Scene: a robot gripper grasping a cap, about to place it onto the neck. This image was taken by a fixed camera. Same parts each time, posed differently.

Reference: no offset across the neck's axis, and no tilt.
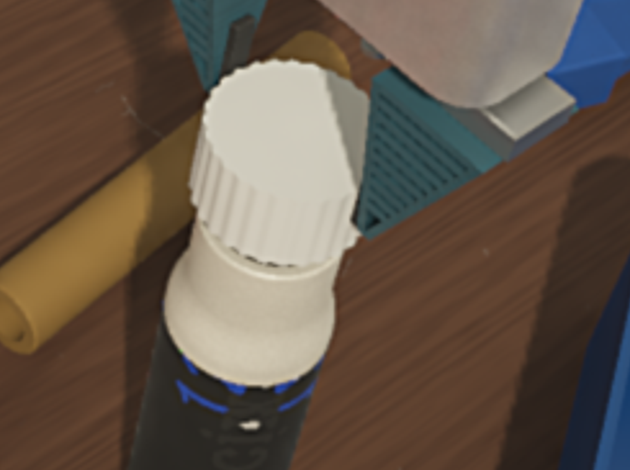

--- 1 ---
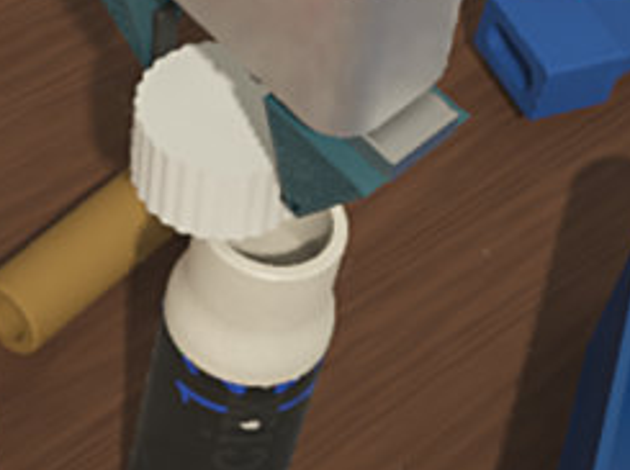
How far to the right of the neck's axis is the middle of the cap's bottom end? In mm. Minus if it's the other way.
-11.6
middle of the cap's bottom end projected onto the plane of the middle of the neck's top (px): (217, 179)

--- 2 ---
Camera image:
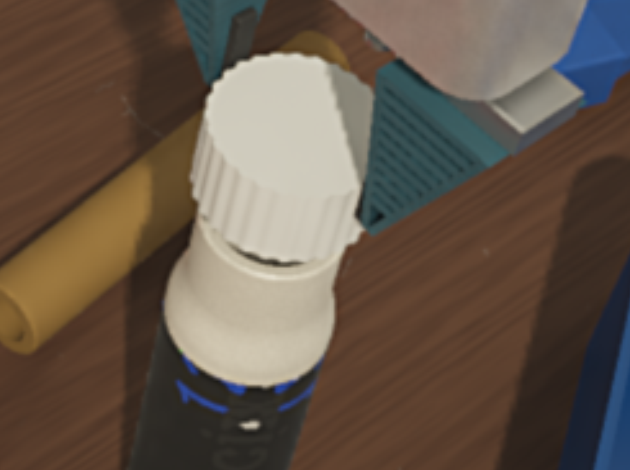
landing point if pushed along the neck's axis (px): (271, 226)

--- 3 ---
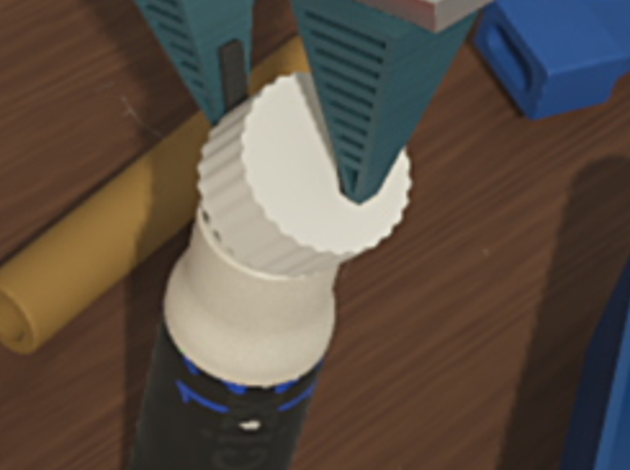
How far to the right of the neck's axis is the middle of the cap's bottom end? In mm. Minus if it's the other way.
0.0
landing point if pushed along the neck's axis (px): (273, 217)

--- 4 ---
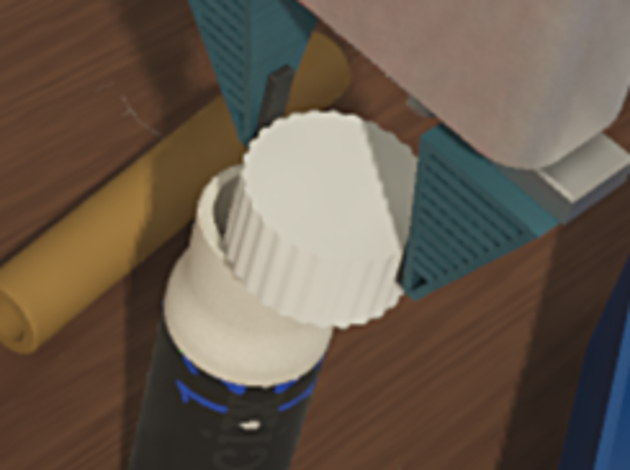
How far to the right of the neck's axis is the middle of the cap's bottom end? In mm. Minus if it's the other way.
9.1
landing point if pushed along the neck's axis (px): (307, 285)

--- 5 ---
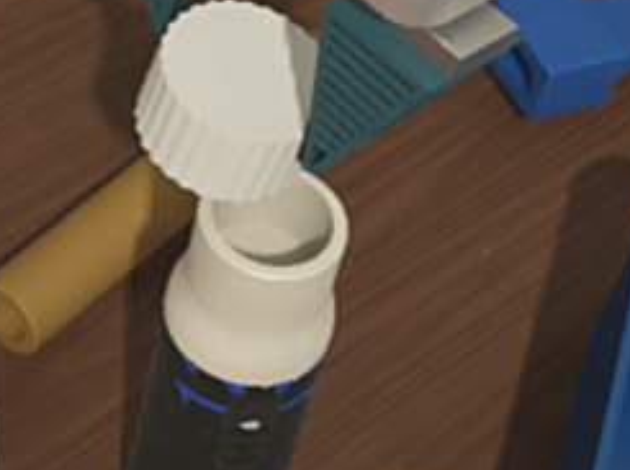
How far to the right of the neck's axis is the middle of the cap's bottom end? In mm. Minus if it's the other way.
-13.2
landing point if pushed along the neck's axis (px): (215, 153)

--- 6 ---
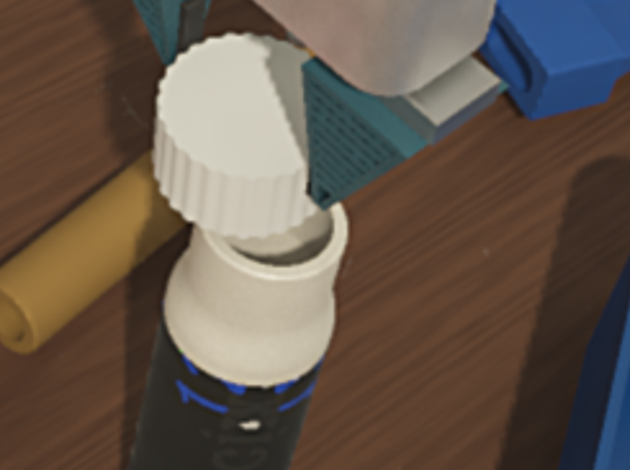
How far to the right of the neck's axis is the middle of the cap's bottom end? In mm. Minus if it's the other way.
-7.8
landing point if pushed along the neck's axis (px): (237, 184)
